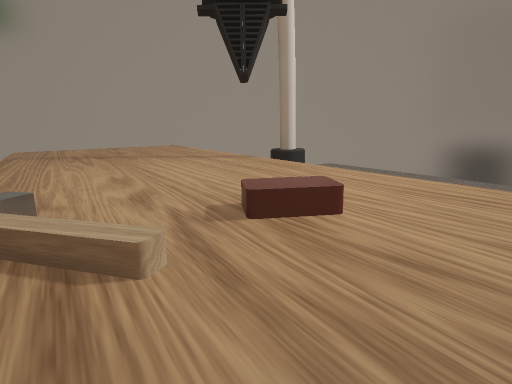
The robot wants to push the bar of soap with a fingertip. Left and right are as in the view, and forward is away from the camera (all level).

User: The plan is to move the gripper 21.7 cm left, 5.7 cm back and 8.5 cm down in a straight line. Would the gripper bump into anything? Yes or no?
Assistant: No
